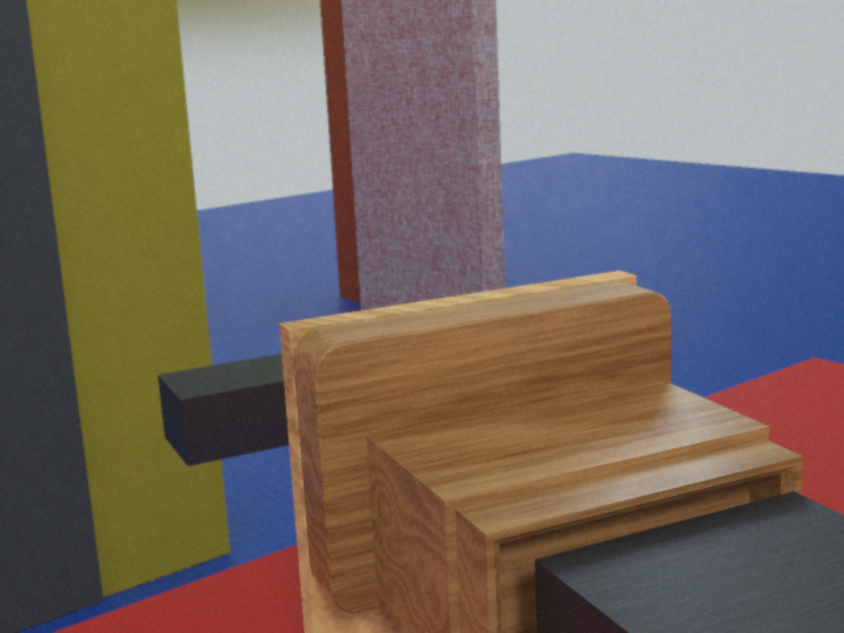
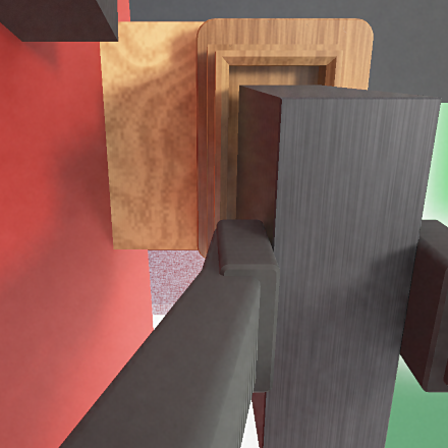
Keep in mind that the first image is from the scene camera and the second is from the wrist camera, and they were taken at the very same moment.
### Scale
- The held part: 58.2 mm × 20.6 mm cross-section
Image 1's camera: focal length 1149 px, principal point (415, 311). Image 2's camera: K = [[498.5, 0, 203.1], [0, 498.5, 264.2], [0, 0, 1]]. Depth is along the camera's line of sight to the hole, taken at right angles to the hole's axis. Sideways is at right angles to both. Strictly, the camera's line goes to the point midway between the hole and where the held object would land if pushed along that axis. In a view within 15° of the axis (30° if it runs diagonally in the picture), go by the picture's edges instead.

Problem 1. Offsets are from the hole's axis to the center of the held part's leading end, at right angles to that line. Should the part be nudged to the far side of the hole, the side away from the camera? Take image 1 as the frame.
No
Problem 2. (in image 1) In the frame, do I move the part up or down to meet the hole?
down
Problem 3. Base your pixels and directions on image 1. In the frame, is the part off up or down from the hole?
up
